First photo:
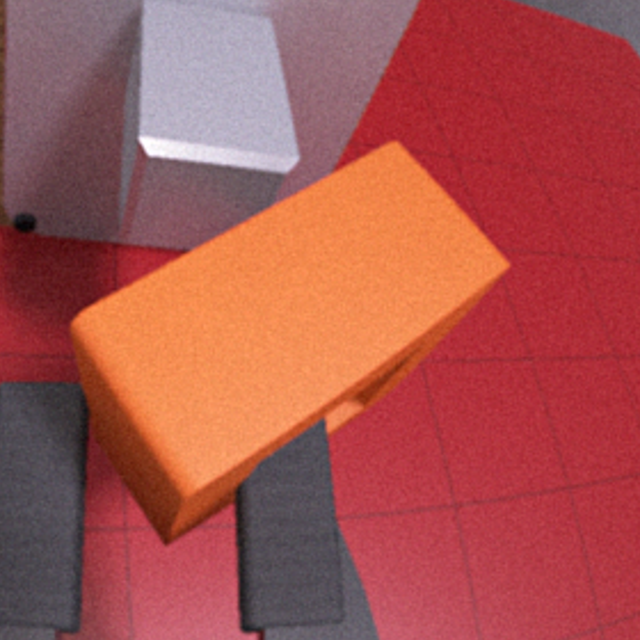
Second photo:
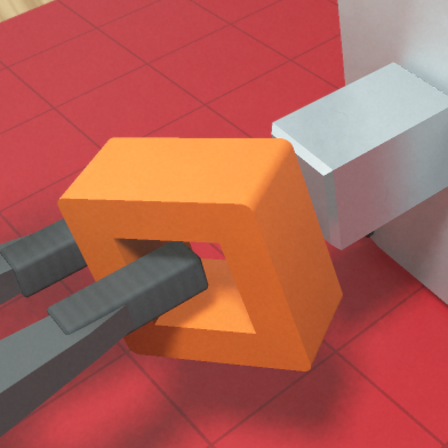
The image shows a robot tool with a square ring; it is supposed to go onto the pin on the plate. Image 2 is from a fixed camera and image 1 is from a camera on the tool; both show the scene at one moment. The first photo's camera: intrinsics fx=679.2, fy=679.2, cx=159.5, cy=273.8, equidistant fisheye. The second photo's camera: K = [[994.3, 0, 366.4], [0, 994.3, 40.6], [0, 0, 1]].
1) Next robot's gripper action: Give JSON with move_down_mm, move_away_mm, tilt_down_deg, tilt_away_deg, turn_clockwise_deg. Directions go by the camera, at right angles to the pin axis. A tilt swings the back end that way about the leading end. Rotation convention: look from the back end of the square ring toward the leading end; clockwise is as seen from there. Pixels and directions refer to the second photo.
{"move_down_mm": 2.0, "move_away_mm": 4.3, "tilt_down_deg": -23, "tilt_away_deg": 25, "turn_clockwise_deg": 10}
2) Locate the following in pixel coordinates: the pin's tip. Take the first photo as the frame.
(203, 208)
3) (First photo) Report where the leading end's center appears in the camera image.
(229, 307)
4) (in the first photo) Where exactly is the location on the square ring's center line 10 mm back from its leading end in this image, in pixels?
(274, 368)
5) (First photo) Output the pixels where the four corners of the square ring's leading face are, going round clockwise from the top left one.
(66, 318), (400, 134), (317, 301), (93, 438)
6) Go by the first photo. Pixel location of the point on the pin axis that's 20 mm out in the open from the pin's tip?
(209, 321)
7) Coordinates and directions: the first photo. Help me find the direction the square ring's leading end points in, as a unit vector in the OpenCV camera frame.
[-0.54, -0.75, 0.39]
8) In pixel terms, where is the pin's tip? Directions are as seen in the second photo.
(301, 188)
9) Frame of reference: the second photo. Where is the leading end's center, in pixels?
(226, 219)
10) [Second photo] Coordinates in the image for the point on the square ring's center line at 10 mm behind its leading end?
(206, 251)
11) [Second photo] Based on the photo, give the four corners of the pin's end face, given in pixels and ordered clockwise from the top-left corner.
(271, 133), (323, 175), (331, 244), (281, 200)
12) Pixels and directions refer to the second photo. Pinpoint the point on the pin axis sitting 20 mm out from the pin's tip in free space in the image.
(226, 229)
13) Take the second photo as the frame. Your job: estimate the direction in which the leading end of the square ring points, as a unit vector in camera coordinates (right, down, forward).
[0.31, -0.53, 0.79]
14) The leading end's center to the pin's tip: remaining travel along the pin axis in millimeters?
20 mm
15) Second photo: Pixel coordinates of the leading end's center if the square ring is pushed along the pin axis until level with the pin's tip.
(303, 177)
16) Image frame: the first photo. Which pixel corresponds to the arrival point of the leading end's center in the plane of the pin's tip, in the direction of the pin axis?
(221, 191)
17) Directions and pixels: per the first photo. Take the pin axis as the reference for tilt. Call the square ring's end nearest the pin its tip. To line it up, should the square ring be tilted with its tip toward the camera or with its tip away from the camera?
Tilt it 11° with its tip away from the camera.
